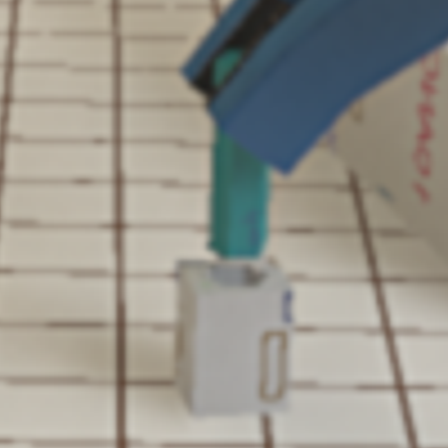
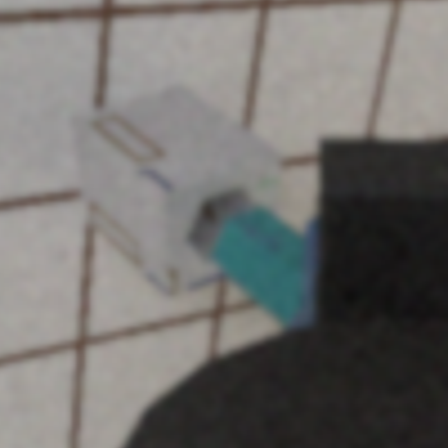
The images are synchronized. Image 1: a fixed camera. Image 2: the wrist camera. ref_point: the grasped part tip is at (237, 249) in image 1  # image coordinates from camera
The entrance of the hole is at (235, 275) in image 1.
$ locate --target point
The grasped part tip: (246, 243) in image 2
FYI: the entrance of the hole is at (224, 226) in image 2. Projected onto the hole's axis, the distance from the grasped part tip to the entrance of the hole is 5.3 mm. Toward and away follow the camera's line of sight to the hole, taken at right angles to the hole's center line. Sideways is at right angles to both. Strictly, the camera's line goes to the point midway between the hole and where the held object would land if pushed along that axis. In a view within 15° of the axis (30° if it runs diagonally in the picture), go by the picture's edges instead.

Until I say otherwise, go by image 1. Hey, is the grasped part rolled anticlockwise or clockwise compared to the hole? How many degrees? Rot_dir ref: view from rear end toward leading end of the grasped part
0°
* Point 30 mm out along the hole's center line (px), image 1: (242, 124)
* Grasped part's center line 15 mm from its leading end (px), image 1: (240, 173)
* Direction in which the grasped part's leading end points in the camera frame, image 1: [-0.06, 0.90, 0.44]
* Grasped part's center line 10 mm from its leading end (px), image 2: (288, 278)
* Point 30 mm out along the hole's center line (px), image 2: (360, 334)
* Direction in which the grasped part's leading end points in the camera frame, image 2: [-0.57, -0.54, 0.62]
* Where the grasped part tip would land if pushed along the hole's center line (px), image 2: (224, 226)
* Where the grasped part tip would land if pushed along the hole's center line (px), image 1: (236, 275)
